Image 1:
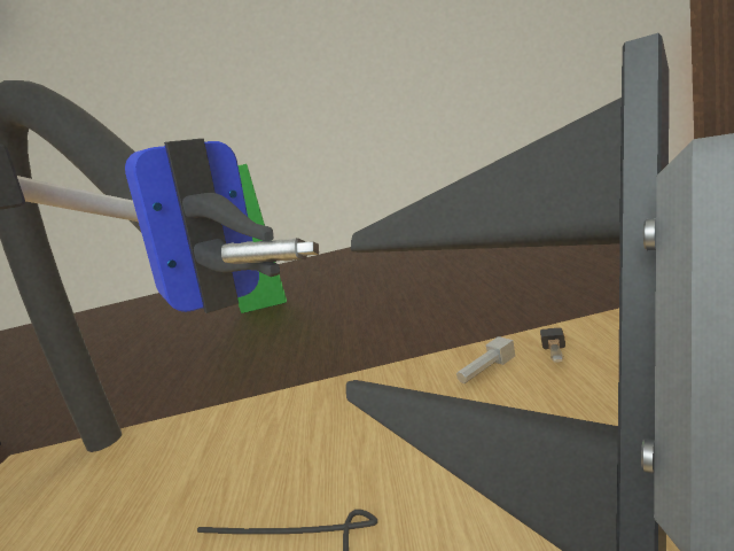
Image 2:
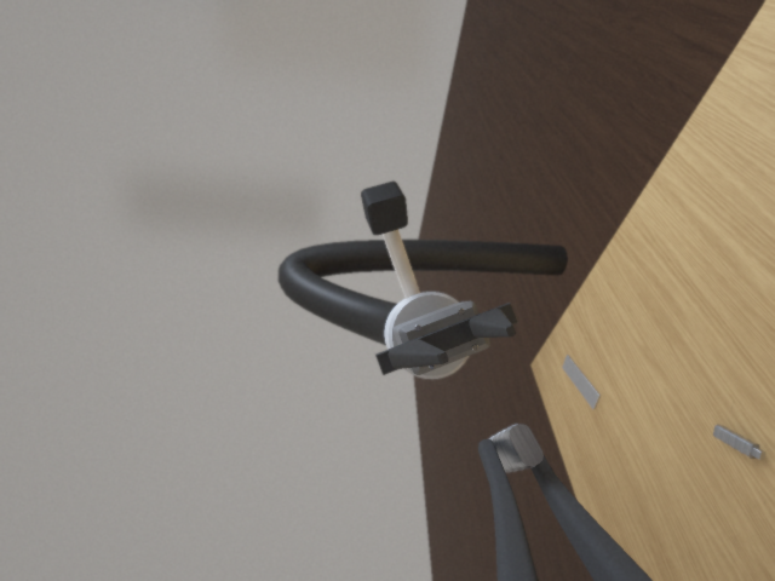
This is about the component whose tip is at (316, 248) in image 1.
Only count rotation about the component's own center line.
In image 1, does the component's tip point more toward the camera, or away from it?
toward
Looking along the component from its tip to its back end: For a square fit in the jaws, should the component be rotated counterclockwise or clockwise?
counterclockwise
